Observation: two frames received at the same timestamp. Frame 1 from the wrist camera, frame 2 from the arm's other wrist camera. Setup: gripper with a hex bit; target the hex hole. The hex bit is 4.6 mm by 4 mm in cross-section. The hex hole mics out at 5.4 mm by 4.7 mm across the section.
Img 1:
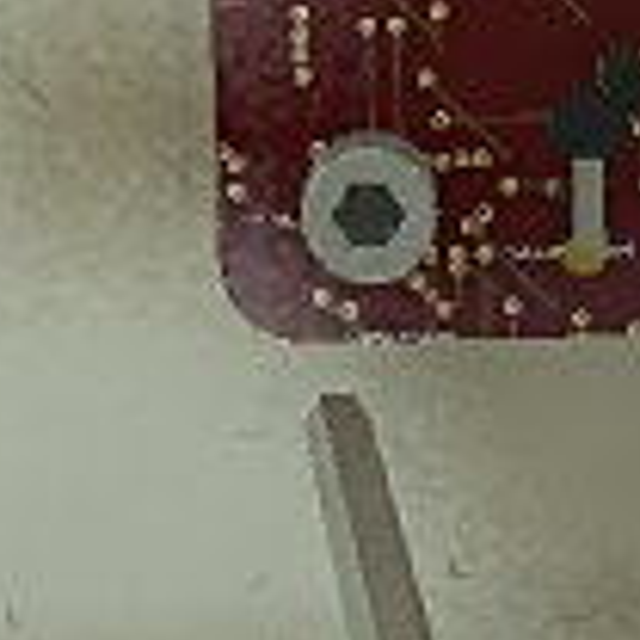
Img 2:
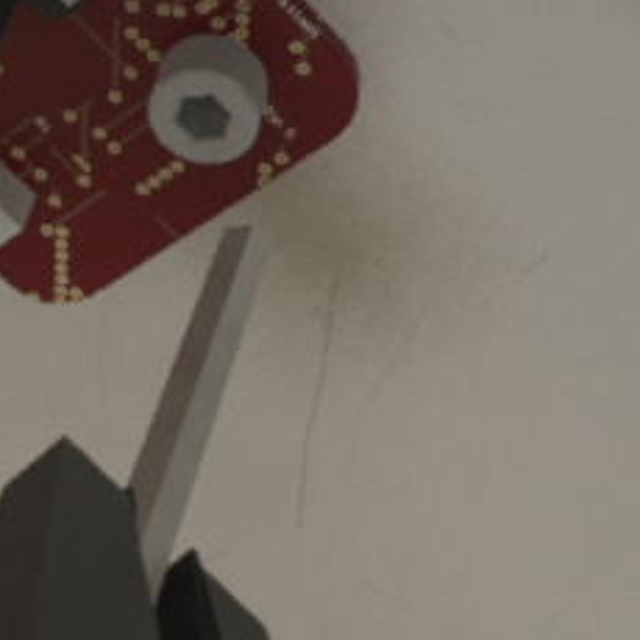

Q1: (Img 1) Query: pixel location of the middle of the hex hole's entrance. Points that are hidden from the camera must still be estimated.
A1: [369, 217]
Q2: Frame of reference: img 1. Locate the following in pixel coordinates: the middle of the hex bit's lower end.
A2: [336, 420]
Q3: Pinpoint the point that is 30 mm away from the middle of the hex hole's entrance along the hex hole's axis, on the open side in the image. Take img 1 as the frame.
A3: [359, 333]
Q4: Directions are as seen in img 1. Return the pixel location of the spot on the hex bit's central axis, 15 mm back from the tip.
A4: [360, 516]
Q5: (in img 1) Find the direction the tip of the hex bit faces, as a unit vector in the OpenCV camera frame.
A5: [-0.12, -0.15, 0.98]
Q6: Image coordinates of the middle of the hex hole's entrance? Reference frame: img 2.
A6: [202, 119]
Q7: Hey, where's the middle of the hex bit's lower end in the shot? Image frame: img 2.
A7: [244, 246]
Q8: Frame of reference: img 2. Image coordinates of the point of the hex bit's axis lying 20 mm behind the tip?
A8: [194, 387]
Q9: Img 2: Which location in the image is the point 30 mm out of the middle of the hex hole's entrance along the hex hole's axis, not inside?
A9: [140, 332]
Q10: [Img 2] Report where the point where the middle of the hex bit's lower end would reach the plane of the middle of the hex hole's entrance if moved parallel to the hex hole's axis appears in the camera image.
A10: [280, 90]
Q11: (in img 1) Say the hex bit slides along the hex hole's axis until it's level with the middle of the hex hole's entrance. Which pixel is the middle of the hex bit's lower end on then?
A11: [346, 321]
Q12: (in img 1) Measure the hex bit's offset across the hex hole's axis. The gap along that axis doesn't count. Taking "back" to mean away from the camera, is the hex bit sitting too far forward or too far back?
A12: too far back
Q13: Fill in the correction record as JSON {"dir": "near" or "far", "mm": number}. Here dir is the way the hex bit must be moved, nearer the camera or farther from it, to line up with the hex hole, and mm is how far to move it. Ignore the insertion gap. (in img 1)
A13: {"dir": "near", "mm": 8.2}
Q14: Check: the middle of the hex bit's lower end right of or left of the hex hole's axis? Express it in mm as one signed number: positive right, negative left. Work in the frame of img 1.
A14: -1.0
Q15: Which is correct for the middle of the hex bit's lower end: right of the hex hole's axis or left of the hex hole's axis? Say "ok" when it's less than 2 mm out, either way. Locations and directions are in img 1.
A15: ok
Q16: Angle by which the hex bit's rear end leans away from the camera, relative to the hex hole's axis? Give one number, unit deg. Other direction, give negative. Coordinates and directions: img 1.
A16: +3
